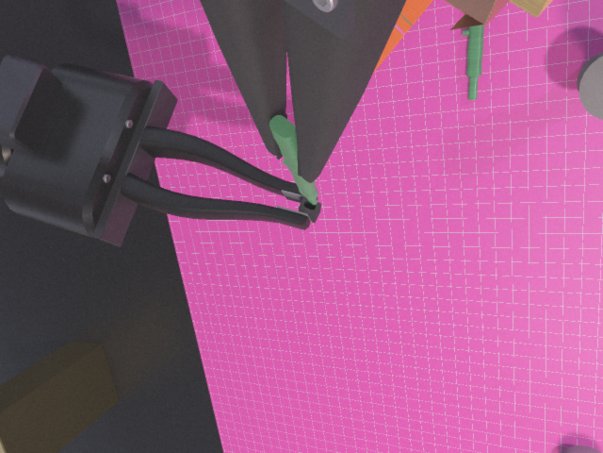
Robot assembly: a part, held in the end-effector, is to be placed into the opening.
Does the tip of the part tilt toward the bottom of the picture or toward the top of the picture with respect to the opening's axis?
down
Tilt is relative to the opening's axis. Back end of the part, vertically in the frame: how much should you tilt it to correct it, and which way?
3.4°, down
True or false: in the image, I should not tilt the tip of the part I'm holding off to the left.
False
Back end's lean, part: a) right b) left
b
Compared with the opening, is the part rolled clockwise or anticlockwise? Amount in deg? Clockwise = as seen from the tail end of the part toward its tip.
clockwise, 13.9 degrees
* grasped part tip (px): (312, 200)
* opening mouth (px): (309, 205)
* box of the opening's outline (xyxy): [304, 200, 315, 210]
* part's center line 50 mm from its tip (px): (298, 167)
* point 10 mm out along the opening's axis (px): (310, 201)
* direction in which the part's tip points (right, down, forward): [0.12, 0.21, 0.97]
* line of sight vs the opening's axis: 12.2 degrees
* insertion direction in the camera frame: [0.00, 0.15, 0.99]
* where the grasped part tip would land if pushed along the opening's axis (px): (312, 204)
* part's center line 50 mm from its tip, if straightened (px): (313, 173)
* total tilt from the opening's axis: 7.8 degrees
